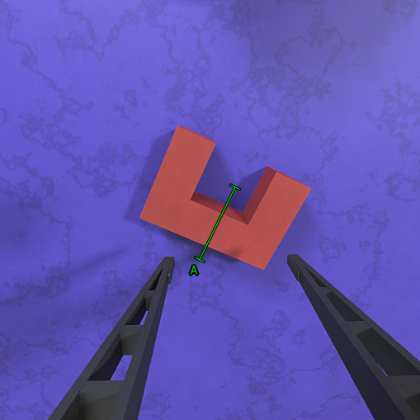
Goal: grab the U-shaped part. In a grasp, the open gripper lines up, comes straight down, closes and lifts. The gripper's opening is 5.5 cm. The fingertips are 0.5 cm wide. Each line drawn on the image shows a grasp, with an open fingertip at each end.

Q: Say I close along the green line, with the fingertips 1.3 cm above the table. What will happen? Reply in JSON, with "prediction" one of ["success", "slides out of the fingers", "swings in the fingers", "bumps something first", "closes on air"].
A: {"prediction": "success"}
